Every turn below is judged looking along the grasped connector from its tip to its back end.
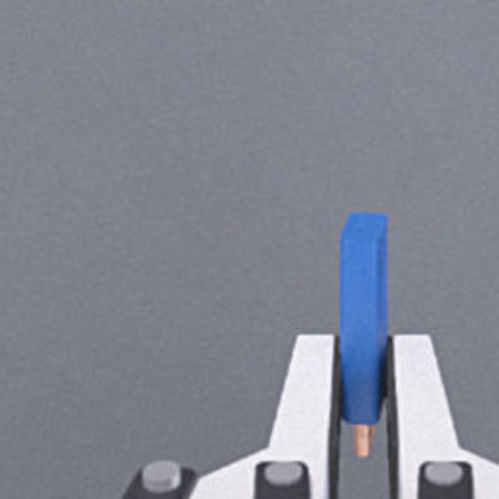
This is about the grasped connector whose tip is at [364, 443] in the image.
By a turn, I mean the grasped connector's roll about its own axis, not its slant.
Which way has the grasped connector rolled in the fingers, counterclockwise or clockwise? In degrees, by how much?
Counterclockwise, 8°
